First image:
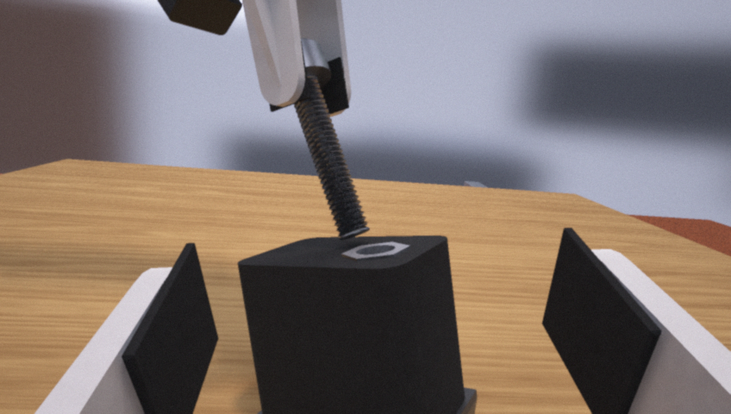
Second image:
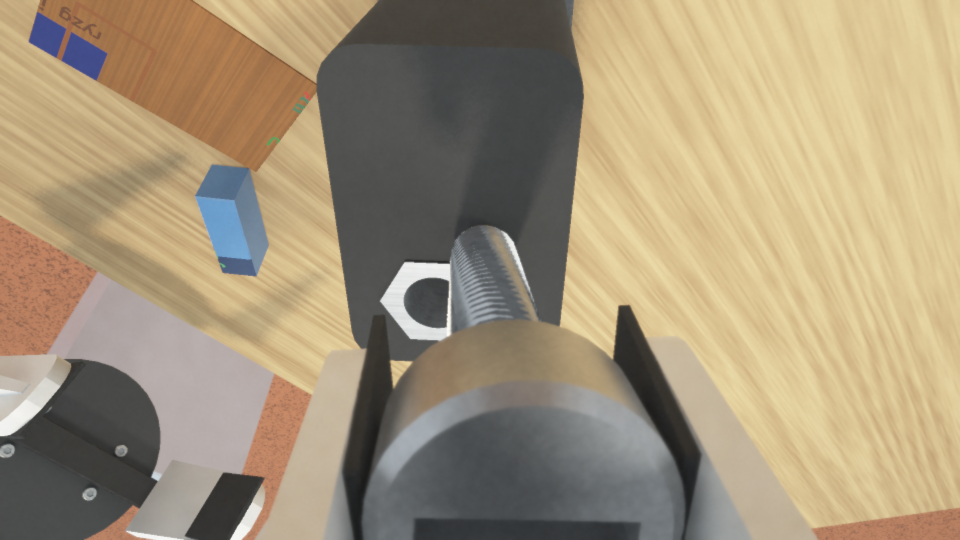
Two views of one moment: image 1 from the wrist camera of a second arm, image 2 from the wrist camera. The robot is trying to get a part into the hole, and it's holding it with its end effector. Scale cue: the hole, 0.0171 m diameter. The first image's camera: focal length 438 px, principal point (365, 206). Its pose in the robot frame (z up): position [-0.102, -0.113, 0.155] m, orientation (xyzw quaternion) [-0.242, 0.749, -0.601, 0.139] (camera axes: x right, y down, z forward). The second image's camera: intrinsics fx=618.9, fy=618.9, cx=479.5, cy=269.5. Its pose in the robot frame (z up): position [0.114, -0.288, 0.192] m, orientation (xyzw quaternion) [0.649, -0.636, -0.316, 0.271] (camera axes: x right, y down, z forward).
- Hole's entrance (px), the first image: (375, 249)
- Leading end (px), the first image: (355, 235)
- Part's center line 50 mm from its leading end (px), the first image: (321, 139)
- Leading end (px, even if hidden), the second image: (483, 255)
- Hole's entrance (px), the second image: (435, 303)
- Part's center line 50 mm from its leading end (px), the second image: (495, 337)
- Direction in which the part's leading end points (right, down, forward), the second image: [-0.04, -0.29, 0.96]
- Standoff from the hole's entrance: 3.9 mm
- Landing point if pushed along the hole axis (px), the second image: (484, 246)
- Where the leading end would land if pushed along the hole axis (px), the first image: (356, 243)
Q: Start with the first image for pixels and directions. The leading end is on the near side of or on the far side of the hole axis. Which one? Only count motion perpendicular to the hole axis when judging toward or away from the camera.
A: Far side
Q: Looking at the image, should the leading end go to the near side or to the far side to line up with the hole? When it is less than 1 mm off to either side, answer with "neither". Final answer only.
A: Near side
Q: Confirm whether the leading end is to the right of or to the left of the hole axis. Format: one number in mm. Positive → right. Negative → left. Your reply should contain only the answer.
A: -8.3
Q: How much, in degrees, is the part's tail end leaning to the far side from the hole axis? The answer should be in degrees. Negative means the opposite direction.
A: 15
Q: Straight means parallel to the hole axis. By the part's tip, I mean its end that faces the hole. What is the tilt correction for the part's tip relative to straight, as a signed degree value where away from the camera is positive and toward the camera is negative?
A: +15°
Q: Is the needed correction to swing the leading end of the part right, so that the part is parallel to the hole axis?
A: No
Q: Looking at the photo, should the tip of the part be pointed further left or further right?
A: It should be pointed further left.
